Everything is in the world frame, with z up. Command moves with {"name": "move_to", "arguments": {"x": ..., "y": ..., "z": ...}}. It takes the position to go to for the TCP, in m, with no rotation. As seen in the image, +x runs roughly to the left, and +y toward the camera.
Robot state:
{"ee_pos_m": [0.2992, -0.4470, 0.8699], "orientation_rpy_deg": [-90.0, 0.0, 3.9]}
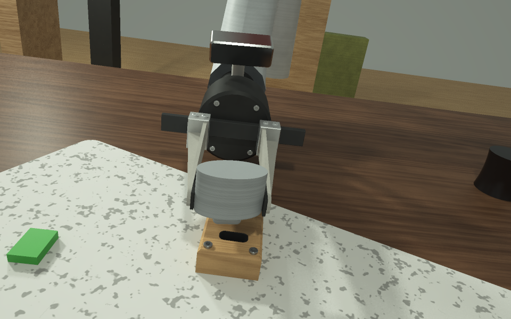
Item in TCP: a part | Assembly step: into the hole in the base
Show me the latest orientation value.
[-90.0, 0.0, 3.9]

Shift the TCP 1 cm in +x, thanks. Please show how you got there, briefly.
Now at [0.2992, -0.4470, 0.8699]
Move by [0.0100, 0.0000, 0.0000]
x: 0.2992 + 0.0100 = 0.3092
y: -0.4470 + 0.0000 = -0.4470
z: 0.8699 + 0.0000 = 0.8699
Answer: {"name": "move_to", "arguments": {"x": 0.3092, "y": -0.4470, "z": 0.8699}}

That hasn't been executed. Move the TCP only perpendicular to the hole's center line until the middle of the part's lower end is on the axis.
{"name": "move_to", "arguments": {"x": 0.2935, "y": -0.4495, "z": 0.8699}}
